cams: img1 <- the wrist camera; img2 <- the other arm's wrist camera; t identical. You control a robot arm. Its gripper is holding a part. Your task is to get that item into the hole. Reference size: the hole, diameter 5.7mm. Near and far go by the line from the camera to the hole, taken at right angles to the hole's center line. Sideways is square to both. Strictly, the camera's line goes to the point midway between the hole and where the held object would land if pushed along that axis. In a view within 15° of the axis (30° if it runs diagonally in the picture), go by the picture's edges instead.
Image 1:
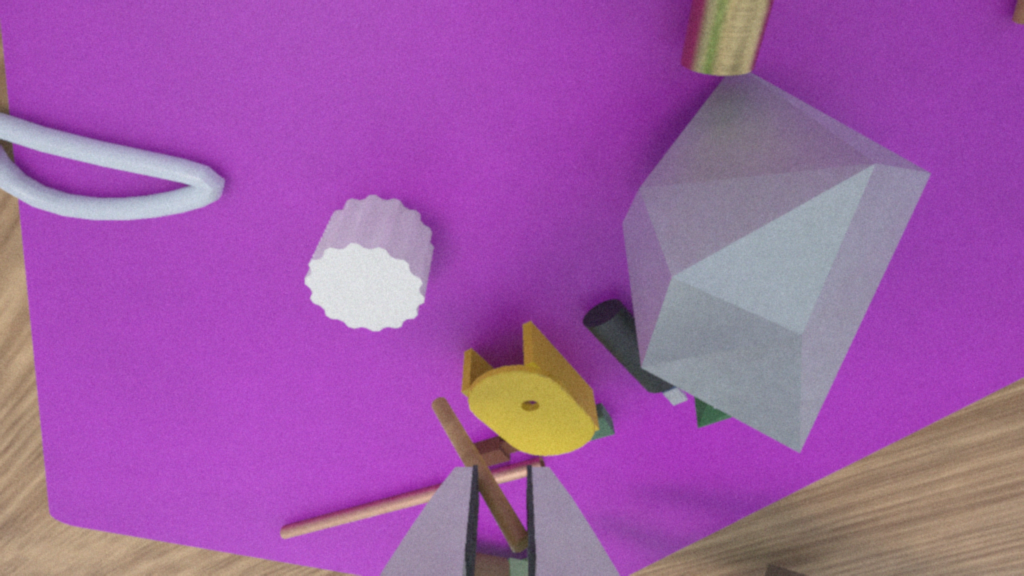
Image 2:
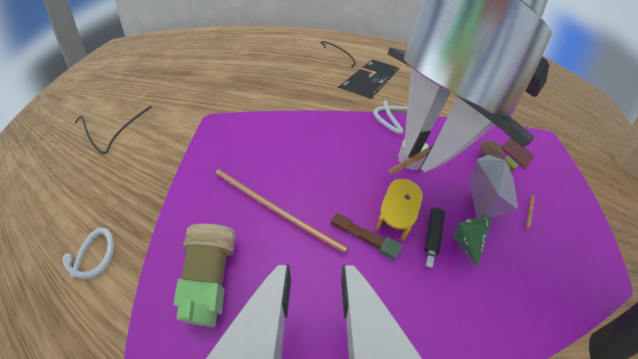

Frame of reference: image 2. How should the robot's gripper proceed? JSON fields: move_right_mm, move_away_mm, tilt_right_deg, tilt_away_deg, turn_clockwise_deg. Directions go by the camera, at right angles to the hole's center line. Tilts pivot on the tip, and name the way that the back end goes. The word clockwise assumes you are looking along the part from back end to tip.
{"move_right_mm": 21.1, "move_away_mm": -17.6, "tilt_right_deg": -29, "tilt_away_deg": 8, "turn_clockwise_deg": 0}
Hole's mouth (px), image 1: (530, 405)
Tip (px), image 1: (438, 402)
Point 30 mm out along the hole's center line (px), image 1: (534, 504)
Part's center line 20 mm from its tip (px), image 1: (466, 450)
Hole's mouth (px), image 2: (407, 196)
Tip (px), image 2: (390, 171)
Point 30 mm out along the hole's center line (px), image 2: (418, 172)
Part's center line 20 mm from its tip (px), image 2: (405, 163)
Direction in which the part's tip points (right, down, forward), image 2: [-0.38, 0.30, 0.87]
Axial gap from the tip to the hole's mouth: 1.1 mm
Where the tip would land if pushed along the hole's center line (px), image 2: (390, 172)
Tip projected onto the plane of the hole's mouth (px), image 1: (438, 399)
